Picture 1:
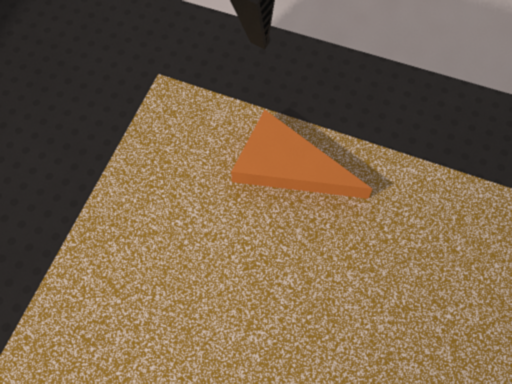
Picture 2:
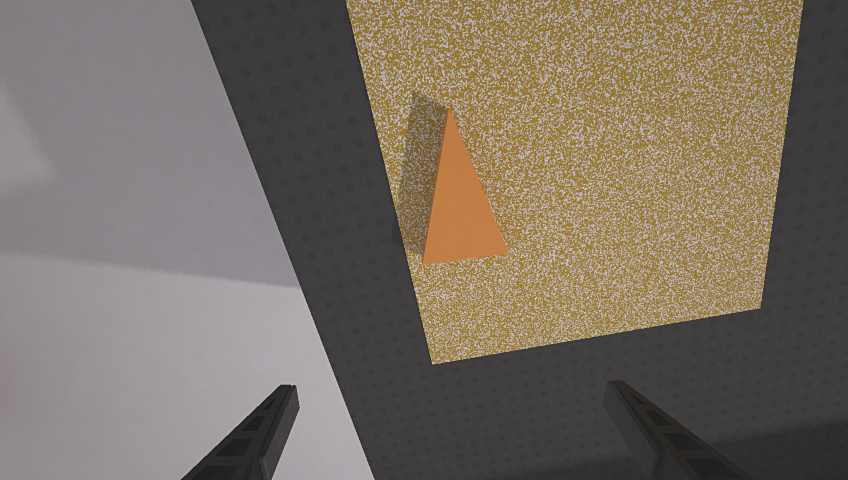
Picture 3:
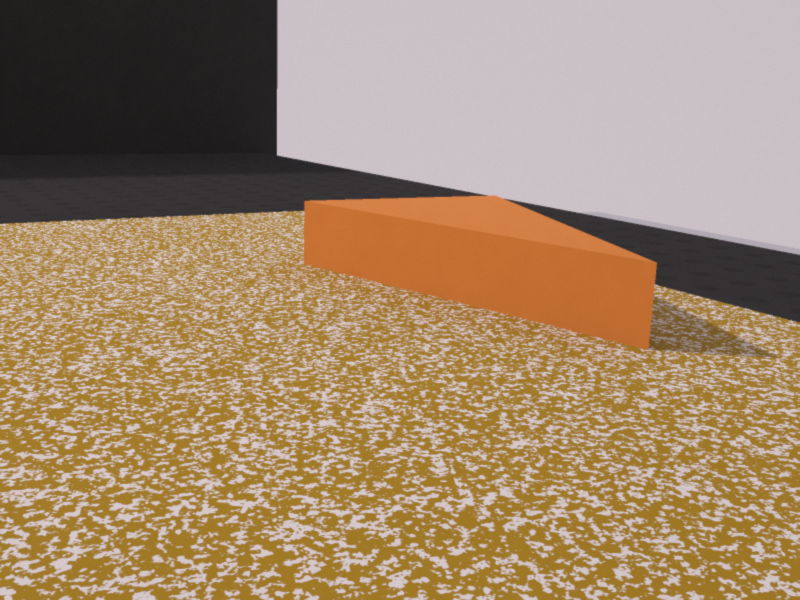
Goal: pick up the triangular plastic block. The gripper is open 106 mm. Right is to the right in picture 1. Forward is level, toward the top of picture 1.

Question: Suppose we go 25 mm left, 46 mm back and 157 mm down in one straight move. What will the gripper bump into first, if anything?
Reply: Nothing
